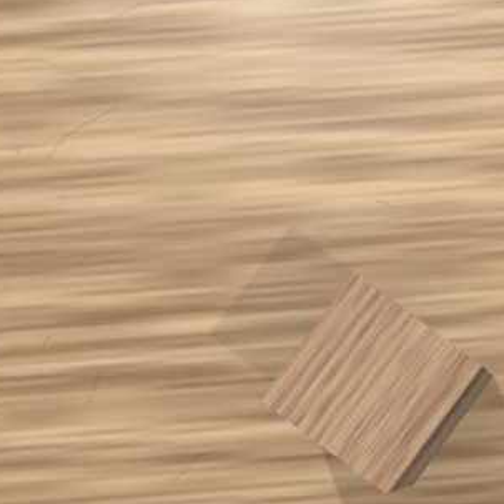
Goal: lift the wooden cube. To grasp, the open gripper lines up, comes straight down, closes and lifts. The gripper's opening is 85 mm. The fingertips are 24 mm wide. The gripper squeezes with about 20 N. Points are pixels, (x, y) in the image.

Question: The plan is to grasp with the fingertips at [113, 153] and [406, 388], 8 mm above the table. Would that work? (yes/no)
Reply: no
